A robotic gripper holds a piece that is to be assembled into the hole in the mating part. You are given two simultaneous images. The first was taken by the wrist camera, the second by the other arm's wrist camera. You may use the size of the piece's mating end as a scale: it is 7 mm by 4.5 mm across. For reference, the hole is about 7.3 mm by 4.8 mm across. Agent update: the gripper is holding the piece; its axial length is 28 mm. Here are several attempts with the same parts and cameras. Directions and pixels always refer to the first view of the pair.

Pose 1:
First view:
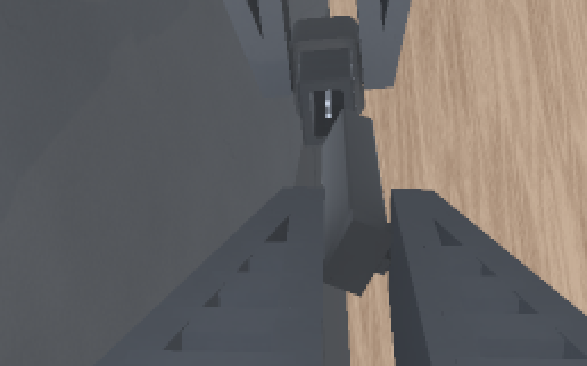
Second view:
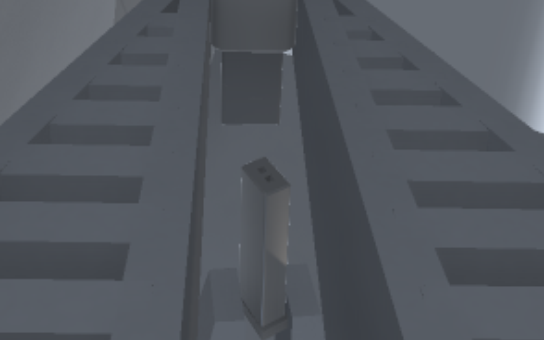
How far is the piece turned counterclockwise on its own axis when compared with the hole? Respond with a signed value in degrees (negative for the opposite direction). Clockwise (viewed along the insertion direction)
-30

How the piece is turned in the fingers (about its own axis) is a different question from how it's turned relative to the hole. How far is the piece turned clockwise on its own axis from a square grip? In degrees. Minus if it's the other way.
24

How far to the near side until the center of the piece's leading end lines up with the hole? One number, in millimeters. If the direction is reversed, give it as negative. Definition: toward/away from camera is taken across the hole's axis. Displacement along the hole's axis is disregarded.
-1.9

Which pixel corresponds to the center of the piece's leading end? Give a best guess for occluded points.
[346, 134]

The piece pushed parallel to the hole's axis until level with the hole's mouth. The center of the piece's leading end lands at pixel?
[345, 101]

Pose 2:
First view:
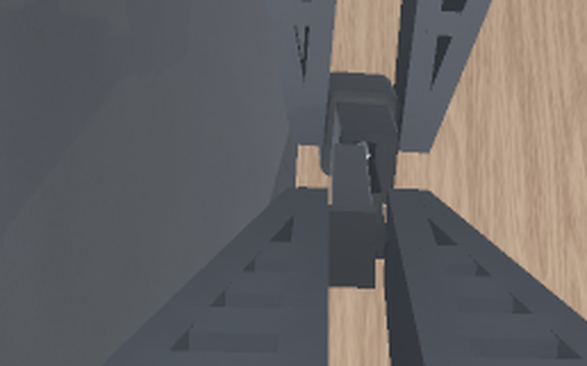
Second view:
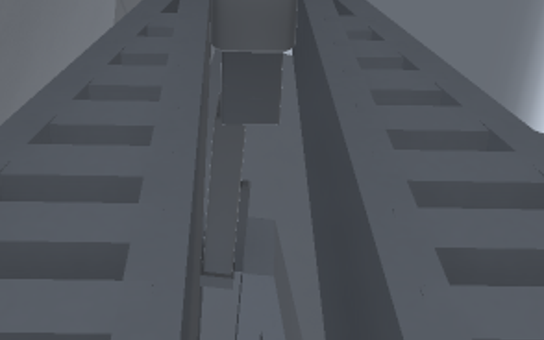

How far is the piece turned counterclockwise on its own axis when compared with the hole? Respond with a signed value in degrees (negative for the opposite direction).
4

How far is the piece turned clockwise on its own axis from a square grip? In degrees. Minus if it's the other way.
0

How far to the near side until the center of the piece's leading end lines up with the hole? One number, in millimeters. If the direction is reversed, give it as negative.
-0.6

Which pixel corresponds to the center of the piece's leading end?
[348, 168]

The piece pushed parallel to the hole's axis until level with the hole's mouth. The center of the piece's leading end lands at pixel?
[348, 167]

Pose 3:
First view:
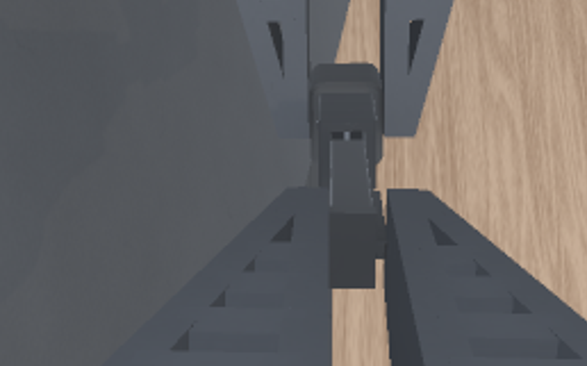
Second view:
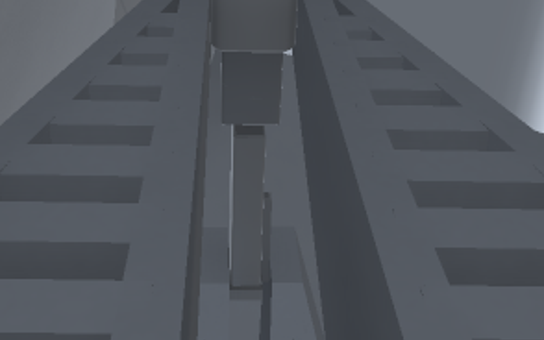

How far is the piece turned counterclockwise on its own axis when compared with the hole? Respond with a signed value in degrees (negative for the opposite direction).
-2

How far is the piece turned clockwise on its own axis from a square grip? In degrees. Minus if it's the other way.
0

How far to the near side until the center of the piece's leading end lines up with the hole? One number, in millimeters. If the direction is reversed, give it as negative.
-0.1

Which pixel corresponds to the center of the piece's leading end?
[347, 163]

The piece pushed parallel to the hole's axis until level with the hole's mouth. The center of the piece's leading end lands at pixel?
[347, 155]

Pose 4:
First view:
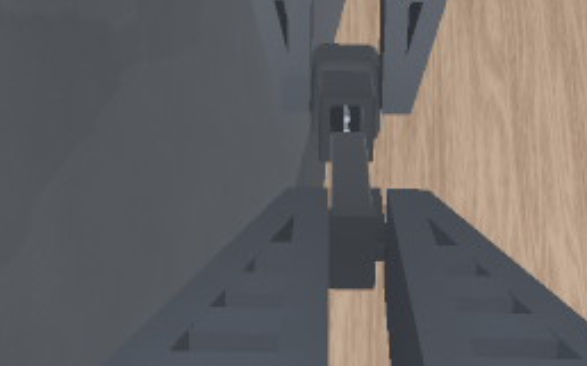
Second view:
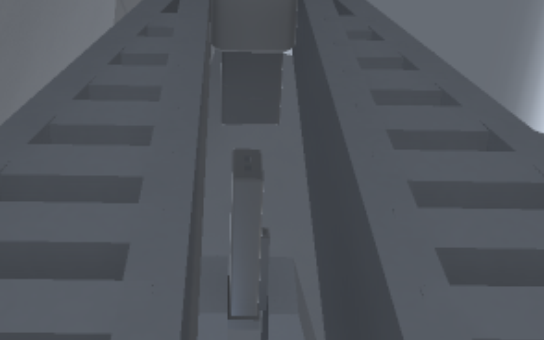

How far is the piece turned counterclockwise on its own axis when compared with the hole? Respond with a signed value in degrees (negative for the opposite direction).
0

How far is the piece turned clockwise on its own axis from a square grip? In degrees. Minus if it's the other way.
0

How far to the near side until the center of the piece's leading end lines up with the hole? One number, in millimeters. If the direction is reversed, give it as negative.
0.0

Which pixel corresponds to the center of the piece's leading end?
[347, 155]

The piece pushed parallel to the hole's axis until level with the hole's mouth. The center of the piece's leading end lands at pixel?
[346, 129]

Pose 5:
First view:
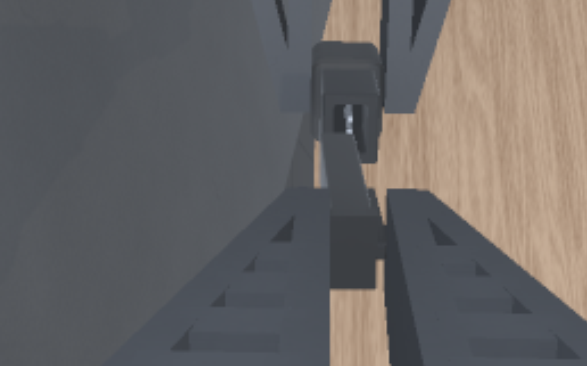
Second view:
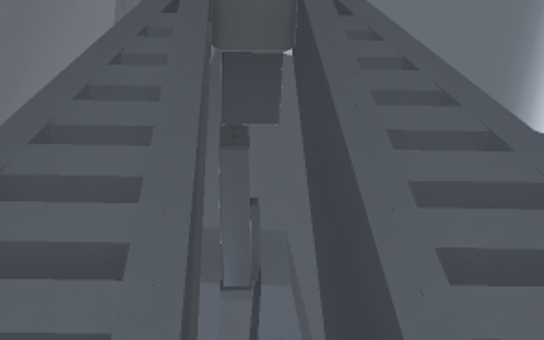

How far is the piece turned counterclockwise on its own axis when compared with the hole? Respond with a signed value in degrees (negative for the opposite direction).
0

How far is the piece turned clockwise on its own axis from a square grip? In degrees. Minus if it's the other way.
0

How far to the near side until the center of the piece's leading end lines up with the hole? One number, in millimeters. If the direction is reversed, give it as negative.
1.4

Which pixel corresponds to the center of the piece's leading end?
[336, 156]

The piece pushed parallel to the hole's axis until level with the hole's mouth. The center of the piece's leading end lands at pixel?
[335, 140]
